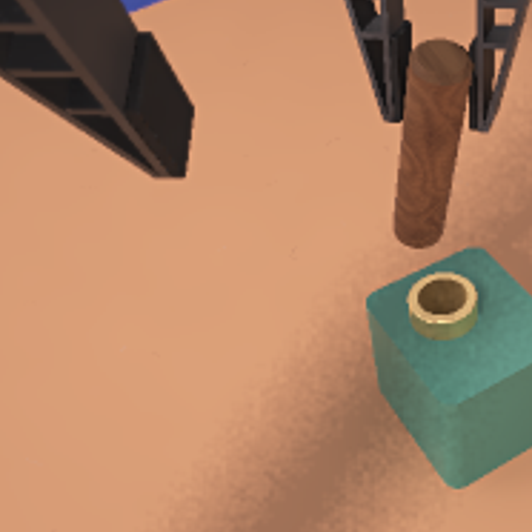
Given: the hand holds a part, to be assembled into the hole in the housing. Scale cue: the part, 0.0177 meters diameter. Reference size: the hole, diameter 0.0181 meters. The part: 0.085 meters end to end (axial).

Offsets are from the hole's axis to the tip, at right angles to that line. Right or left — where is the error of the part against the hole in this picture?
Left
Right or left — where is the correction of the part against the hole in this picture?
Right
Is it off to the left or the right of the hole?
left
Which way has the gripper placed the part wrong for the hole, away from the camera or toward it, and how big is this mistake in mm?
Away from the camera, 8 mm.
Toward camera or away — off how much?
8 mm away from the camera.
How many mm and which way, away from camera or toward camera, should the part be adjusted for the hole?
8 mm toward the camera.
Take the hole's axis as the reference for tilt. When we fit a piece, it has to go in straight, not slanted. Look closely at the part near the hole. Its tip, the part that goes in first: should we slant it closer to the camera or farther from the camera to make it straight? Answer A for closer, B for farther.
A
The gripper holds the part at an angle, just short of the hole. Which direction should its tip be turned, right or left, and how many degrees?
Right, 8 degrees
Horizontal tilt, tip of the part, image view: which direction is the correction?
Right
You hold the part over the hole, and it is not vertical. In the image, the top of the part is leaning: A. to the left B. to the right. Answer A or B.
B
